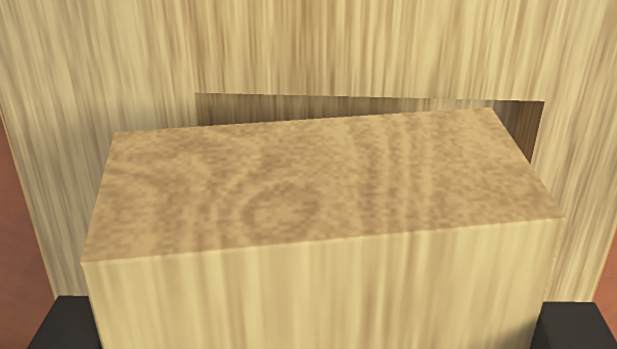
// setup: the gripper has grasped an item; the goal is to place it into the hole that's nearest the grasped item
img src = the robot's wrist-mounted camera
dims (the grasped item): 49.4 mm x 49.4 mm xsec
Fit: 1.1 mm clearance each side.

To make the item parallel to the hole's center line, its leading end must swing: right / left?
right
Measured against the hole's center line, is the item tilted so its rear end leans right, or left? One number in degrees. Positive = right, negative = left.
8.7
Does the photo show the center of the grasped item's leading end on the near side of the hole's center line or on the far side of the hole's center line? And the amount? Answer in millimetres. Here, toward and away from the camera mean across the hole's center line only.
3.6 mm to the near side
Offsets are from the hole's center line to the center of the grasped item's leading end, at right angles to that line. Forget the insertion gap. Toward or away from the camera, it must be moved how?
Away from the camera
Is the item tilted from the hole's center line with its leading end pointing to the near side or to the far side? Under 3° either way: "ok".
ok
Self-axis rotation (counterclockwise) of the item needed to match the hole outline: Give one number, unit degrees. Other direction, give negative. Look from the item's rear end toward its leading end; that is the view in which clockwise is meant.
-0.5
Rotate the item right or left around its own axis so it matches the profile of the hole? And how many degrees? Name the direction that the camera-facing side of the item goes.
0.5° right
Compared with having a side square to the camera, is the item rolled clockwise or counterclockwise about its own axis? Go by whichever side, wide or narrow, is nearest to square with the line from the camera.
clockwise
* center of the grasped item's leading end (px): [311, 255]
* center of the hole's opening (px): [362, 229]
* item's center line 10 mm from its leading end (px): [319, 307]
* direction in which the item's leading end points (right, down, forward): [-0.15, -0.52, 0.84]
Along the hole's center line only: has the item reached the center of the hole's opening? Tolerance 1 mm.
no
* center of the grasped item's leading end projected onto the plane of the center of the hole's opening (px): [313, 212]
